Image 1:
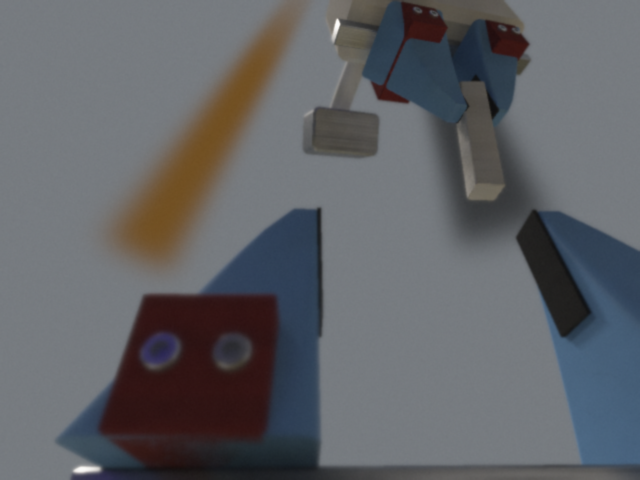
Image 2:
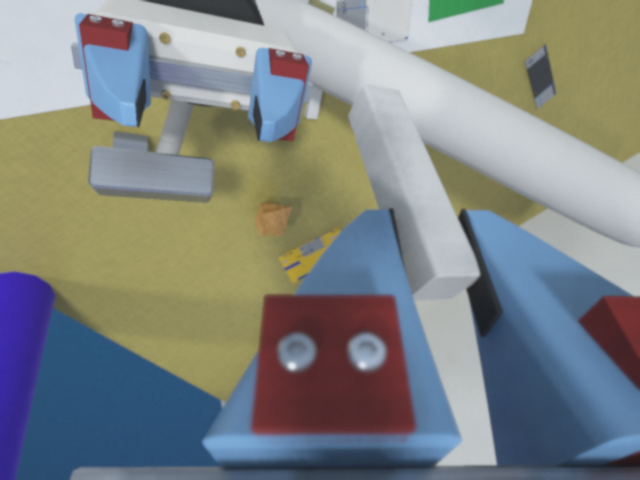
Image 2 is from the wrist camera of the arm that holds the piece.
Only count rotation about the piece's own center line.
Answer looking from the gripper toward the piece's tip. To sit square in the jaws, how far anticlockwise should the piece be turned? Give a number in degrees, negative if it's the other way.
17.5
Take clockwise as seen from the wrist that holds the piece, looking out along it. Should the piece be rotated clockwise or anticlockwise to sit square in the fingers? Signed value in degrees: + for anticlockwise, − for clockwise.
17.5
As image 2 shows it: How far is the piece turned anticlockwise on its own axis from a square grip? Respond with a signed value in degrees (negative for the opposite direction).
-17.5
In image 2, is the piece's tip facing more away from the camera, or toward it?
away
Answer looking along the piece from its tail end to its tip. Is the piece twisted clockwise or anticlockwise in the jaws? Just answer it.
clockwise
